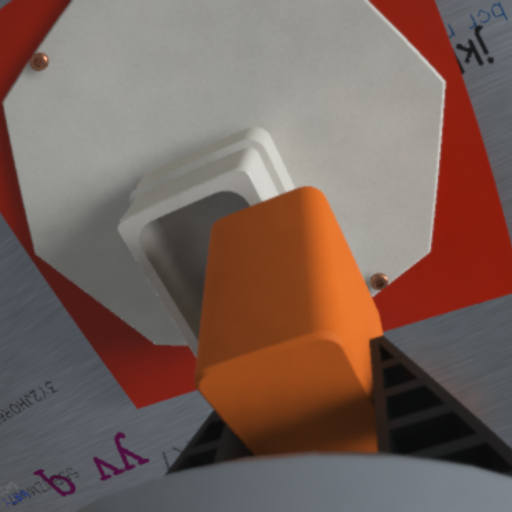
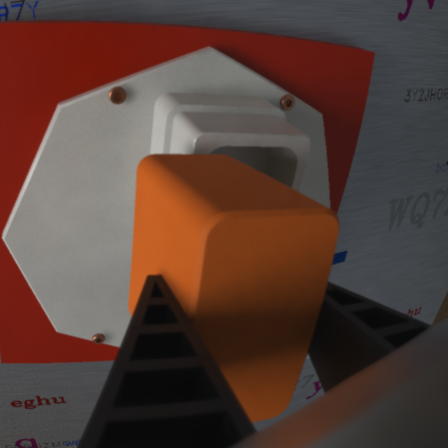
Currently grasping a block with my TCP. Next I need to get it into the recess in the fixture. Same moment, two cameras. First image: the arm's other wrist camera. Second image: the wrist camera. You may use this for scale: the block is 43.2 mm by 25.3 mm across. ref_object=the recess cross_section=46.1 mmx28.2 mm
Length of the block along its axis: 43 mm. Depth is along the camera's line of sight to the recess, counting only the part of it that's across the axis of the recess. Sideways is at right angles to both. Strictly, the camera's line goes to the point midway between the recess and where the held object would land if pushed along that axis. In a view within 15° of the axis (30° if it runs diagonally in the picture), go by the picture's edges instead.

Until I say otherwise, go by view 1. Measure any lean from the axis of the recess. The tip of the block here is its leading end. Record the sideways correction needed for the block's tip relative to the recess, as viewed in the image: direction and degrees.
Right, 7°
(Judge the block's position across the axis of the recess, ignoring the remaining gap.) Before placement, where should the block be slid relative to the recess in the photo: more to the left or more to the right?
It should be slid more to the left.
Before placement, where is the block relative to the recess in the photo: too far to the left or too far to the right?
It's too far to the right.
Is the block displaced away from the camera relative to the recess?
No
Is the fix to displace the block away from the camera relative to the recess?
Yes
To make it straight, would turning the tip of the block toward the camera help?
No
